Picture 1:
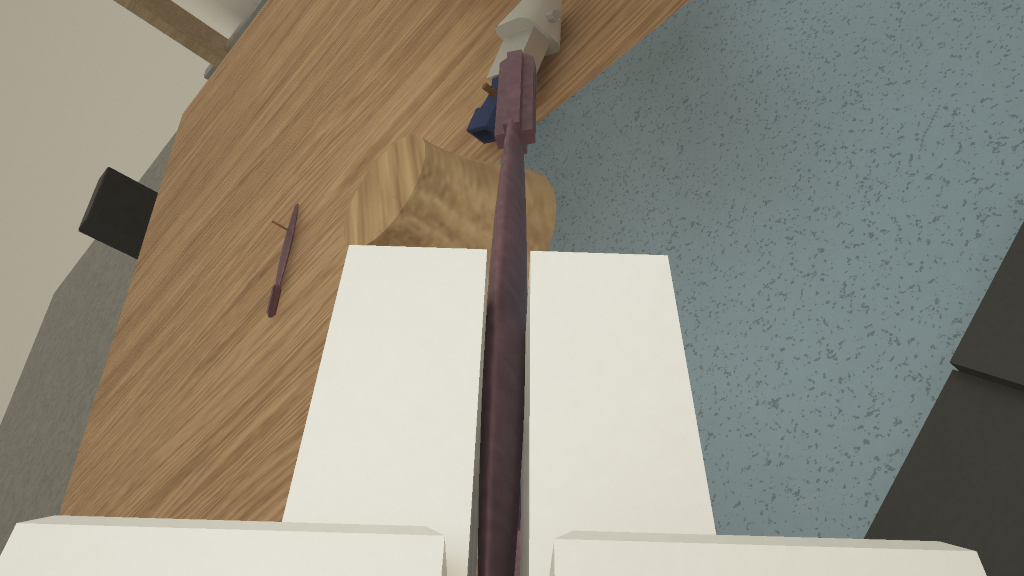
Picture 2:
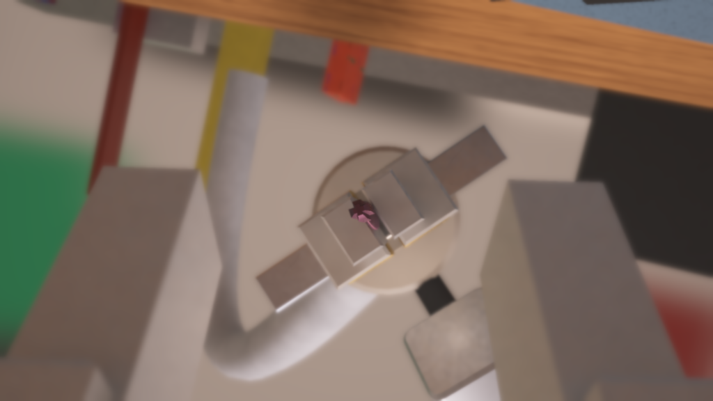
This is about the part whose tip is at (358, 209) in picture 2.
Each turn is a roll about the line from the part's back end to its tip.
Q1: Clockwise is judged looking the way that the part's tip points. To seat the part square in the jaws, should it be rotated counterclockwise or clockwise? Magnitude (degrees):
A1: clockwise, 14 deg

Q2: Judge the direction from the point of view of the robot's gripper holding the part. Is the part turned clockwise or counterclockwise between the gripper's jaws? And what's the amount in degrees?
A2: counterclockwise, 14 deg

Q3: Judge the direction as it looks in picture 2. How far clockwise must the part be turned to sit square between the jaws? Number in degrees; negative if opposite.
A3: -14
